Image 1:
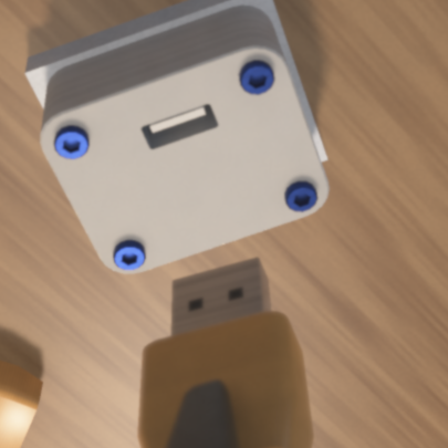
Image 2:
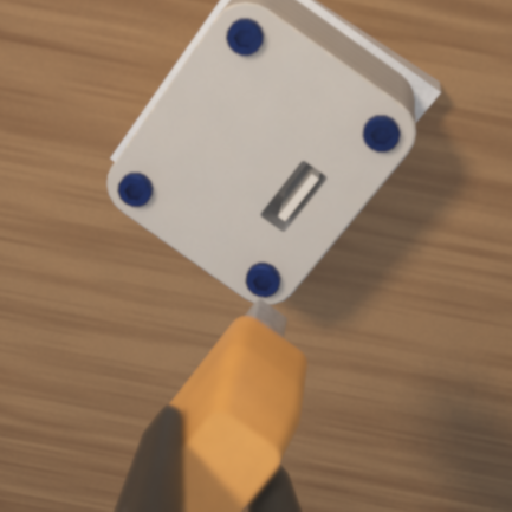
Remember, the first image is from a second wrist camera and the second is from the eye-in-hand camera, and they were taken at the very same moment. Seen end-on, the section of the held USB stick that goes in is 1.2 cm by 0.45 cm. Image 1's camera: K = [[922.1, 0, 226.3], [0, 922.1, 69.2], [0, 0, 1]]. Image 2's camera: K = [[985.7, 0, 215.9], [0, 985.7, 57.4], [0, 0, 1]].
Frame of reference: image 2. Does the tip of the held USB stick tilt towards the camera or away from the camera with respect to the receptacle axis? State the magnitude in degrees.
5° away
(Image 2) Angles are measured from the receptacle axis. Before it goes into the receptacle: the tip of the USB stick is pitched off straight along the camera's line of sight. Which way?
Away from the lens
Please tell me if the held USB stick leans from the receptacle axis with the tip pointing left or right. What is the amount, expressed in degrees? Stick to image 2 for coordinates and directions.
0°
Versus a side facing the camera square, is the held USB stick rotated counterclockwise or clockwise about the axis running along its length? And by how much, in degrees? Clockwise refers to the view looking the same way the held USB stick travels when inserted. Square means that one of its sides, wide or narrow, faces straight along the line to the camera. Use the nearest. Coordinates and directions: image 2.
21° clockwise
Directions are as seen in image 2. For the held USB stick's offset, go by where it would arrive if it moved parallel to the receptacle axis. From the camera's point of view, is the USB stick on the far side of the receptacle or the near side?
The far side
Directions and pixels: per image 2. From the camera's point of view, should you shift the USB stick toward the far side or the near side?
The near side
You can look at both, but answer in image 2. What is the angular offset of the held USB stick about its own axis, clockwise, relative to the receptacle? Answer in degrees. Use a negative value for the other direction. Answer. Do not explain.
0
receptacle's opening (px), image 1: (179, 126)
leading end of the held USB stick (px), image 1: (220, 279)
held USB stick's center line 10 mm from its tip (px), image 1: (222, 337)
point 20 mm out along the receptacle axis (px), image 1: (188, 196)
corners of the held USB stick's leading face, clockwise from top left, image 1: (171, 279), (258, 255), (268, 279), (183, 302)
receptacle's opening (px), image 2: (293, 196)
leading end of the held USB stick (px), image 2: (246, 342)
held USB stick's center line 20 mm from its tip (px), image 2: (222, 428)
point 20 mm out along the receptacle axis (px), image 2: (278, 252)
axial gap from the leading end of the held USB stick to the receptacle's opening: 40.3 mm
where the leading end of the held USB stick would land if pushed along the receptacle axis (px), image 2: (283, 210)
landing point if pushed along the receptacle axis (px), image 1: (195, 120)
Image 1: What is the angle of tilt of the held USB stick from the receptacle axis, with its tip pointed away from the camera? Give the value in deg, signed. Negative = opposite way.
-3
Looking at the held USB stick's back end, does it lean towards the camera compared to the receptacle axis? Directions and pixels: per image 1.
no
